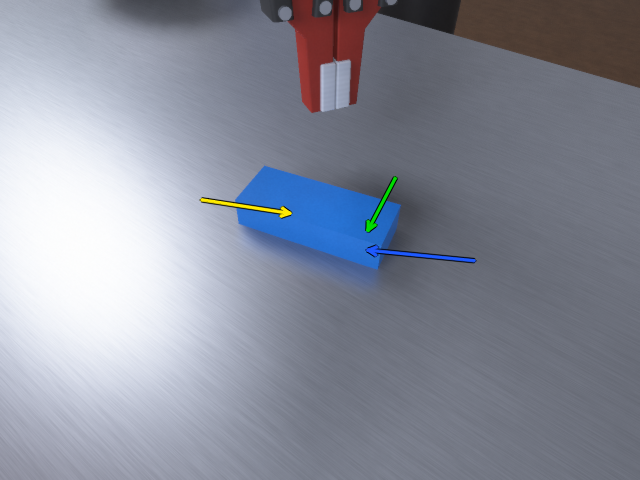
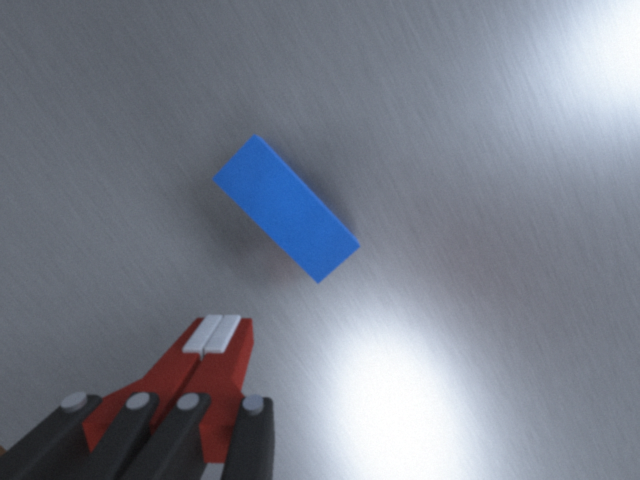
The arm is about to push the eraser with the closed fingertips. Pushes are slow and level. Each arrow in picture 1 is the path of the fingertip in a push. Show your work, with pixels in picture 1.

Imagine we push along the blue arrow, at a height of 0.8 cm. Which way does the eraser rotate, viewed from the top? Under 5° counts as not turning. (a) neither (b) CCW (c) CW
Center of mass: (317, 214)
Path: (474, 260) to (368, 250)
Looking along the push, its line passes 1.8 cm left of the center of mass.
Pushing on the left turns it clockwise.
Answer: c
